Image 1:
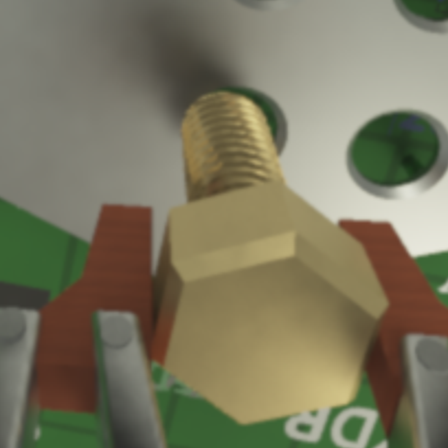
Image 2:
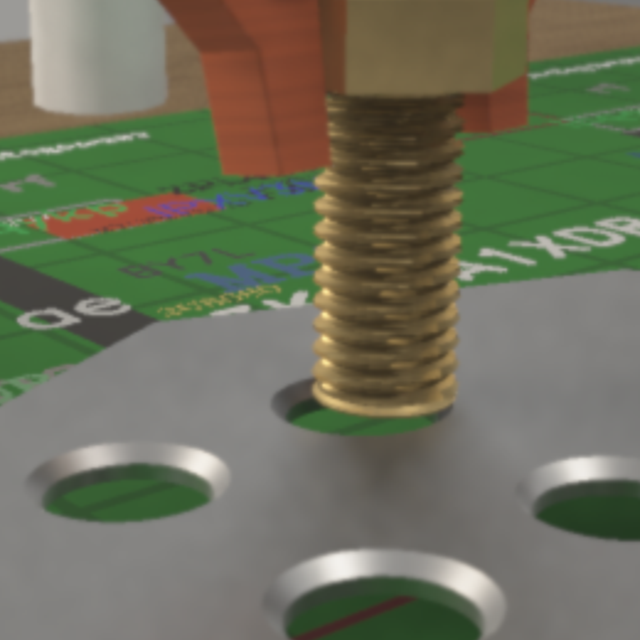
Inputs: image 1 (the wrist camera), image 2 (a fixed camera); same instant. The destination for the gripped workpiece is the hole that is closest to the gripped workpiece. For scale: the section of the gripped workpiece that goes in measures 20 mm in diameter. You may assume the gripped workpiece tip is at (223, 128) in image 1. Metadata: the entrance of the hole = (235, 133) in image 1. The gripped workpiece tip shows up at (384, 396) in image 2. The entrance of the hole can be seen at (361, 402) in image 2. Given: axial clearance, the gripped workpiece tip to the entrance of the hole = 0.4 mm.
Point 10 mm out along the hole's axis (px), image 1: (242, 158)
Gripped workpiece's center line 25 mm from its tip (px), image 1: (237, 198)
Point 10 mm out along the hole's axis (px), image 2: (361, 331)
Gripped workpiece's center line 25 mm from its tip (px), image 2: (388, 214)
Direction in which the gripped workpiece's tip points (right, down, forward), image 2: [-0.01, 0.98, 0.22]
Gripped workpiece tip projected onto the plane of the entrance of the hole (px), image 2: (384, 399)
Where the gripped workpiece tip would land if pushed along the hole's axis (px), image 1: (222, 127)
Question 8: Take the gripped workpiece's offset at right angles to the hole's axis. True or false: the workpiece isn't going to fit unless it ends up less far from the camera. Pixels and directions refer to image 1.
False
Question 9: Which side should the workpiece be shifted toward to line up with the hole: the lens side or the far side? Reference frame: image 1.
the far side
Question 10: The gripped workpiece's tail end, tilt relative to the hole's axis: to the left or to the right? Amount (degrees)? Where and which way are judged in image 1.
2° left
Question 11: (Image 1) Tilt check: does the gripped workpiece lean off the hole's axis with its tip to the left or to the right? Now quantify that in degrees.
2° right
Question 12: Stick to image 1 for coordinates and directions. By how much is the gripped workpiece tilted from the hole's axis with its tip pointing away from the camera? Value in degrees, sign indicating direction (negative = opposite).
0
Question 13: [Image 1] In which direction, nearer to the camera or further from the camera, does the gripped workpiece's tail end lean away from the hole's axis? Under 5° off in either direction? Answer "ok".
ok
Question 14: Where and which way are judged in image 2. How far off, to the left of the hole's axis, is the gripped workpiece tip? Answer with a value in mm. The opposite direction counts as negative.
-3.1
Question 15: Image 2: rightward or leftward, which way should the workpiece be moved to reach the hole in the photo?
leftward
